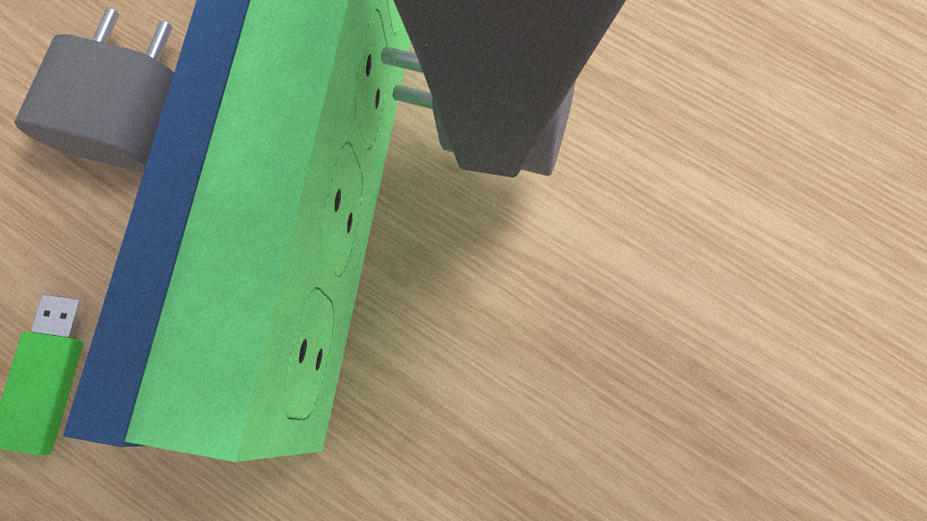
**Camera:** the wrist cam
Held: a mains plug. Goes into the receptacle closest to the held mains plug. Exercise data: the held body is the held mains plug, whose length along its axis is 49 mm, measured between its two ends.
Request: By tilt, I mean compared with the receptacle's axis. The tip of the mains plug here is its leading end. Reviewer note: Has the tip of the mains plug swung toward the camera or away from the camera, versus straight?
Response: The tip has swung 7° away from the camera.

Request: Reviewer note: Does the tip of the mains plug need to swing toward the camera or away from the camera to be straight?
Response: The tip needs to swing 7° toward the camera.

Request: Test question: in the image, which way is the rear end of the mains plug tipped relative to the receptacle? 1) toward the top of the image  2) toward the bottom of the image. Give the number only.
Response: 2

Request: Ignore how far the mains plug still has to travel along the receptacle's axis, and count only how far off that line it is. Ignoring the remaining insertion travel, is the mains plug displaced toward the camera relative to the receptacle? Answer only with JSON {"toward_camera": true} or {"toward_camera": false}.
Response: {"toward_camera": true}

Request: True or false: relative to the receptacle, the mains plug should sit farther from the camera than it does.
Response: True

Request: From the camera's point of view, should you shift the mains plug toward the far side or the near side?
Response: The far side

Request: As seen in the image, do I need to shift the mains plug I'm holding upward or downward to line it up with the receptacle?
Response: downward
